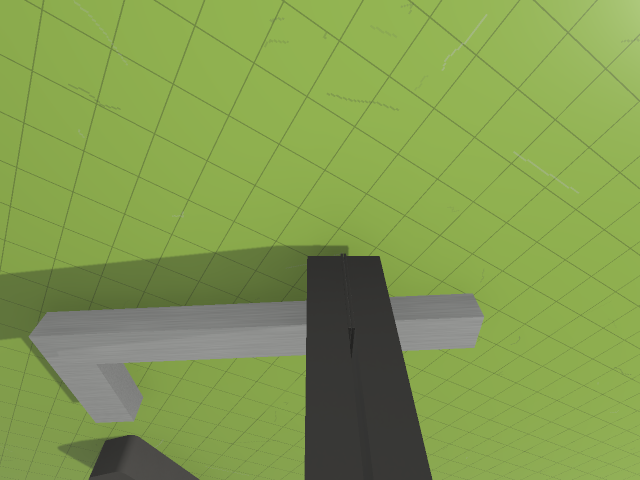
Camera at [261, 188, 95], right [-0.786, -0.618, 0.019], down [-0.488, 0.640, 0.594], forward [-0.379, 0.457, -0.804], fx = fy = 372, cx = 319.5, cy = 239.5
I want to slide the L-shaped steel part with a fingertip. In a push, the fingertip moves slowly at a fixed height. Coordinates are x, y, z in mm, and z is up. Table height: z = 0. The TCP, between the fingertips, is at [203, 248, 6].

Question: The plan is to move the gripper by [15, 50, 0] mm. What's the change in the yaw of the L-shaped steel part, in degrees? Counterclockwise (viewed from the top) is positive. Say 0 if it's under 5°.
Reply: -6

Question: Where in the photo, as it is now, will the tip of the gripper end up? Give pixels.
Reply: [224, 343]
